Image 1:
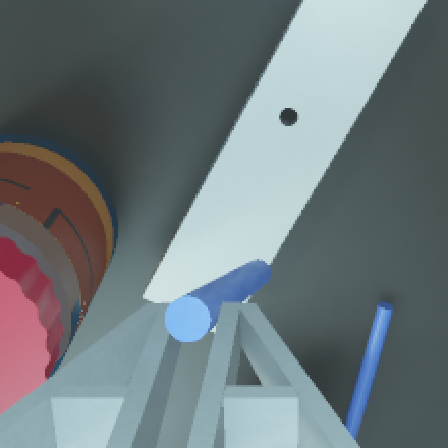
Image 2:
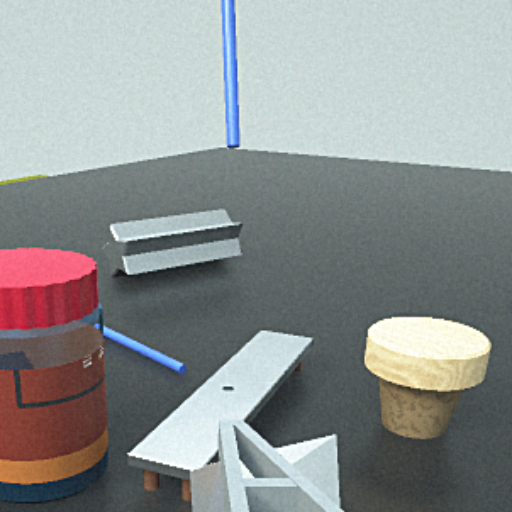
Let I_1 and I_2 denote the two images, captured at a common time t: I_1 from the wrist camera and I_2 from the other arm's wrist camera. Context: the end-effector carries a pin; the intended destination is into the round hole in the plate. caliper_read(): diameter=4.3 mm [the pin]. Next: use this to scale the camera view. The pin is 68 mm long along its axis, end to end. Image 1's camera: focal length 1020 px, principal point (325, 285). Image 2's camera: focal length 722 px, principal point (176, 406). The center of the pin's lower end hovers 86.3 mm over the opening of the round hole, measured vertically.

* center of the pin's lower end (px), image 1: (257, 272)
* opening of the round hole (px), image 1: (288, 117)
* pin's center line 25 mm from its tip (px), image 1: (239, 284)
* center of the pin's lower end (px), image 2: (233, 146)
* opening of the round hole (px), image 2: (228, 388)
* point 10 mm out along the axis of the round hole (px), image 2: (229, 363)
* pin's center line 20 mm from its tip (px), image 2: (231, 81)
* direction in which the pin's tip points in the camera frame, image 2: [0.05, 0.99, 0.10]
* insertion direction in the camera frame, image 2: [-0.01, 0.90, 0.44]
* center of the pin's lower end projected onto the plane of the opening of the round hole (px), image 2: (223, 390)
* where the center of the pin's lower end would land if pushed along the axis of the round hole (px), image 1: (279, 124)
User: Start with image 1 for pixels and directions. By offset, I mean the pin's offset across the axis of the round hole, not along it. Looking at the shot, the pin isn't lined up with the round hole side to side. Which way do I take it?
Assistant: Right
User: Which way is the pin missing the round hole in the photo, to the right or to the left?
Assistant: It's missing it to the left.
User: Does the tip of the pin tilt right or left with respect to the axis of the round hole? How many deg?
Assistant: 5° right
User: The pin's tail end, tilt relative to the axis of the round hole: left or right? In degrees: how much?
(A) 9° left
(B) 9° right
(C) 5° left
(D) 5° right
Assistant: C
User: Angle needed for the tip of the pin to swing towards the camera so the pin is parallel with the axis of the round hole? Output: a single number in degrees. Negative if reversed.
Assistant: 20
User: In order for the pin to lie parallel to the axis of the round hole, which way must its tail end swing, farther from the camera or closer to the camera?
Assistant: farther
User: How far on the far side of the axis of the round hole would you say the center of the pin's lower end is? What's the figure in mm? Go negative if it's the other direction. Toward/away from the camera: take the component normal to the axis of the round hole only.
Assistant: 2
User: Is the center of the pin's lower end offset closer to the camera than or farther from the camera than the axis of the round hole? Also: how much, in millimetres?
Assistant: 2 mm farther
